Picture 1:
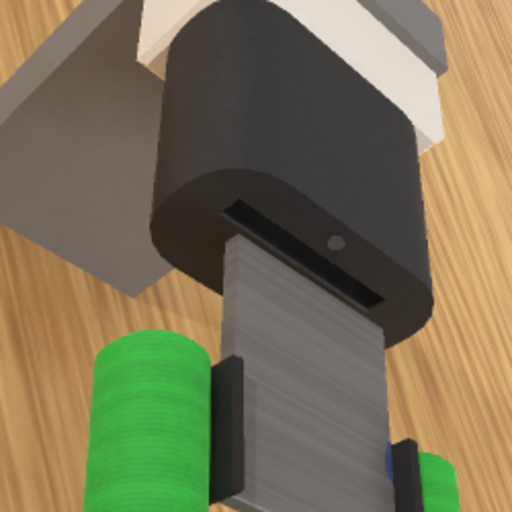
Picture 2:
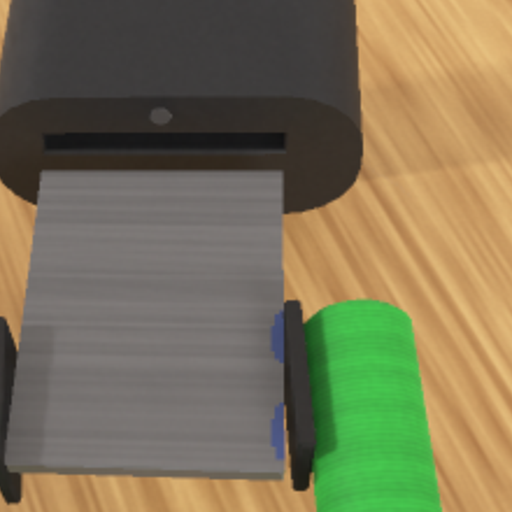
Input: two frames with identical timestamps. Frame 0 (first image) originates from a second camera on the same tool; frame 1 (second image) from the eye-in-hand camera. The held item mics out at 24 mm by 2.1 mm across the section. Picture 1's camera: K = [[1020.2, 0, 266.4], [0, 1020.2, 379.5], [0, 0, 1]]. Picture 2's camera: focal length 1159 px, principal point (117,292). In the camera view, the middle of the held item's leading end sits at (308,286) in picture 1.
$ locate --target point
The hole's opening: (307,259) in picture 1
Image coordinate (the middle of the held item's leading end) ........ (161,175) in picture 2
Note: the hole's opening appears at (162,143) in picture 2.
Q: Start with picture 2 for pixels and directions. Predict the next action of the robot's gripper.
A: It's lined up and straight, so guide it straight in.
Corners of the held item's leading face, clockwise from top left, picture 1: (225,241), (238,232), (382,328), (369,335)
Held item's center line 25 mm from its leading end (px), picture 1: (311,476)
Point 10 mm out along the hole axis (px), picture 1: (309,327)
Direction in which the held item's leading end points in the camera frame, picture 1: [0.01, -0.82, 0.57]
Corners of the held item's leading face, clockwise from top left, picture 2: (41,169), (282,169), (281,182), (44,182)
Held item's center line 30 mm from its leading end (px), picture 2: (144,451)
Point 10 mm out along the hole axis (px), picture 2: (158,223)
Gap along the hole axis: 4 mm
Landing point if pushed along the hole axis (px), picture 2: (163,144)
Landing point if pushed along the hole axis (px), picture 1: (307,260)
